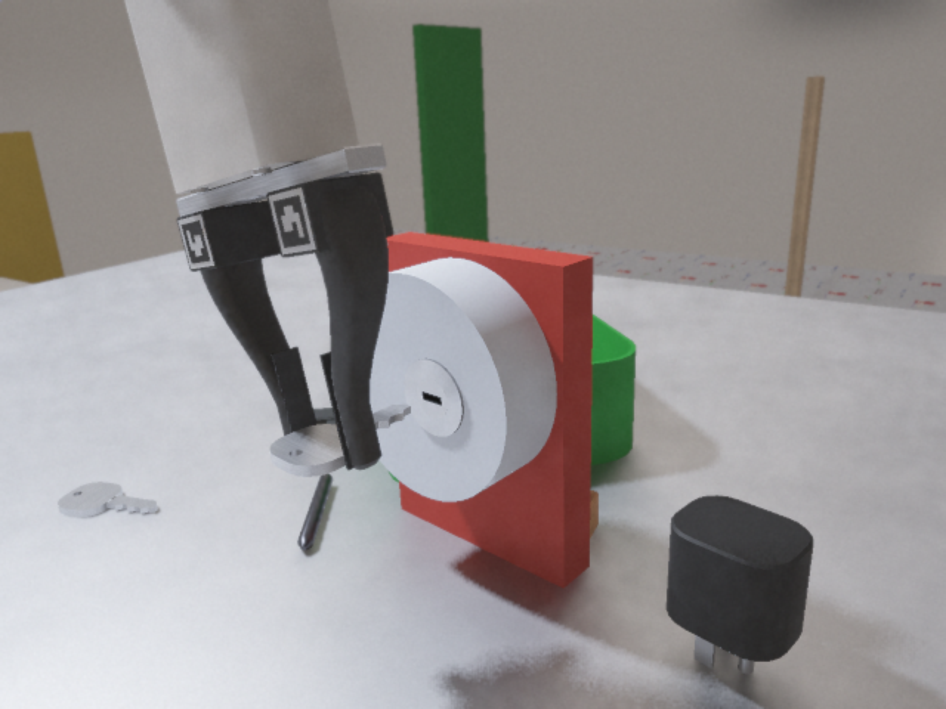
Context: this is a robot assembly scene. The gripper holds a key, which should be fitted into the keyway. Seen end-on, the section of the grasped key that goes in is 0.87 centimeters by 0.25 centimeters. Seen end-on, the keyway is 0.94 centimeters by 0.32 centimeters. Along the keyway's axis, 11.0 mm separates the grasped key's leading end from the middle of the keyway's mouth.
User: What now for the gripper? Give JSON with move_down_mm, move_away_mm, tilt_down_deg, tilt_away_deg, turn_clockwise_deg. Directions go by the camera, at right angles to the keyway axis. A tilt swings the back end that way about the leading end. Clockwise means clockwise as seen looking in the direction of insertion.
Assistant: {"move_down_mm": 0.1, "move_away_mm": -0.1, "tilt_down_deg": 0, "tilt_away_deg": 0, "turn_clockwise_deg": 0}
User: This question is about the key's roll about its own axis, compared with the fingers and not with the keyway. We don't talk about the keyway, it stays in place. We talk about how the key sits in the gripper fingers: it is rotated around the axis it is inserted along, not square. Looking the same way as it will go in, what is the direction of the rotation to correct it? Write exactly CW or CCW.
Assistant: CCW
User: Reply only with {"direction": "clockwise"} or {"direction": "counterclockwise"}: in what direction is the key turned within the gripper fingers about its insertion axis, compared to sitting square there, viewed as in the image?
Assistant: {"direction": "clockwise"}
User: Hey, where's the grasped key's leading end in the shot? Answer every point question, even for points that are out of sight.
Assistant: [408, 408]
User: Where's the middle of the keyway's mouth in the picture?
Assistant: [431, 398]
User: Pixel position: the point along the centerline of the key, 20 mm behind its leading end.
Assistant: [361, 429]
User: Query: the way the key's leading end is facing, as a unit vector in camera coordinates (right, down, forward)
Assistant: [0.67, -0.28, 0.69]
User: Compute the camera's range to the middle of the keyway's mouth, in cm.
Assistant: 25.7 cm
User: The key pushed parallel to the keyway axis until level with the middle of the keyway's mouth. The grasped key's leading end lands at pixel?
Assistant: [431, 398]
